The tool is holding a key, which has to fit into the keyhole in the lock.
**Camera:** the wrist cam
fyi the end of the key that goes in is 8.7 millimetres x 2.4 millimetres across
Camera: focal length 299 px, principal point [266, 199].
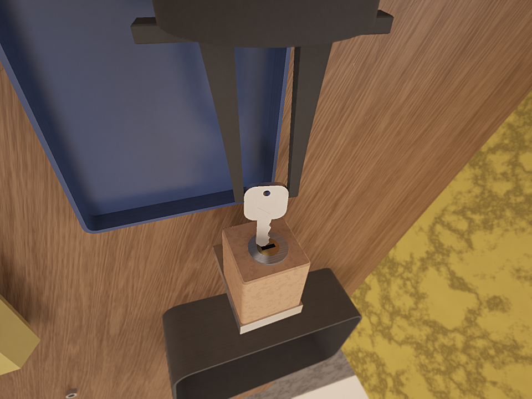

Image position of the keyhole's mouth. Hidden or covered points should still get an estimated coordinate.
[268, 246]
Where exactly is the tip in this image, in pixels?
[262, 244]
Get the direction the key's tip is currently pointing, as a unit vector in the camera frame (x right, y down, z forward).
[-0.05, 0.77, 0.64]
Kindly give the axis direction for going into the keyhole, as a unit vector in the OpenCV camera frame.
[-0.07, 0.74, 0.67]
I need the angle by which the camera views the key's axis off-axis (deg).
41.7°
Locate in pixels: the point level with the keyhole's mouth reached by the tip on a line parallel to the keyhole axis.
[262, 248]
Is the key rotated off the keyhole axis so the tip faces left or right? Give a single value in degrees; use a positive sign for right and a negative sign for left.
1.1
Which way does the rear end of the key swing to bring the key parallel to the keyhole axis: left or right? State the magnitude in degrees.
right, 1.1°
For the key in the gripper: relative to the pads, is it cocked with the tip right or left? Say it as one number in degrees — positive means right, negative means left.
-3.5
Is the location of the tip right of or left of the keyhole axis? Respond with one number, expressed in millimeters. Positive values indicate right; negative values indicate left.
-3.8
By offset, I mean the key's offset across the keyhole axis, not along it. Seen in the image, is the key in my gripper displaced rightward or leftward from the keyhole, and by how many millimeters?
Leftward, 3.8 mm
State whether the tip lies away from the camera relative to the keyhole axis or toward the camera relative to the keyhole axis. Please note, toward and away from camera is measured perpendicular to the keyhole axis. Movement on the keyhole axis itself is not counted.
toward
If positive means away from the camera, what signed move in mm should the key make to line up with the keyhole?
+1.6 mm
